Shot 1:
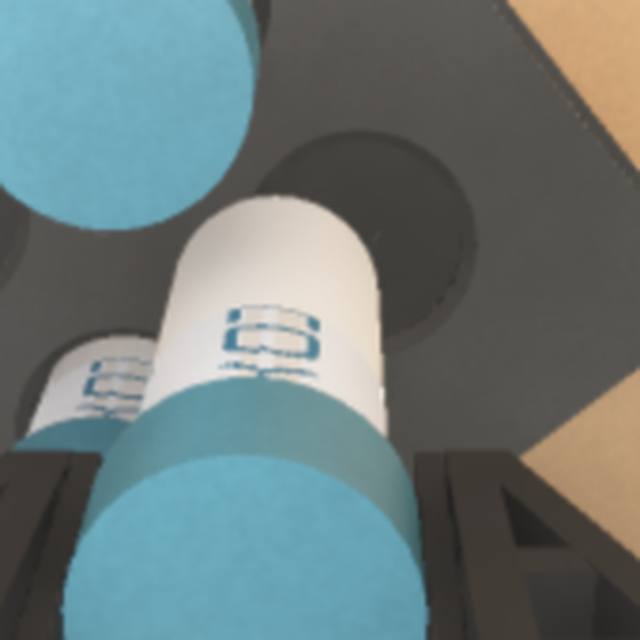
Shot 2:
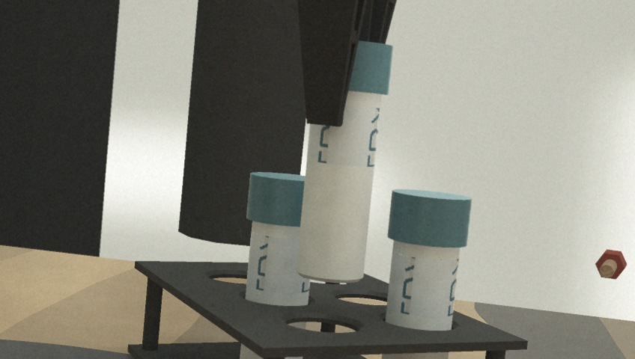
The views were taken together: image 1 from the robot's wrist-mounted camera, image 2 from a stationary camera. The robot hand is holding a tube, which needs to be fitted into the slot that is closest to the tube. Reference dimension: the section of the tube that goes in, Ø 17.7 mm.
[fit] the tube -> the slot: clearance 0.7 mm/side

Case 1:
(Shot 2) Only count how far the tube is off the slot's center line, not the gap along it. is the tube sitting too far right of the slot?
yes
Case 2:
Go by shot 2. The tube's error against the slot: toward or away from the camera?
Away
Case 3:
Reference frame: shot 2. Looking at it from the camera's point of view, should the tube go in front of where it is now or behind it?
front
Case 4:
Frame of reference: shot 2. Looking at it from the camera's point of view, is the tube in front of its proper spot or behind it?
behind
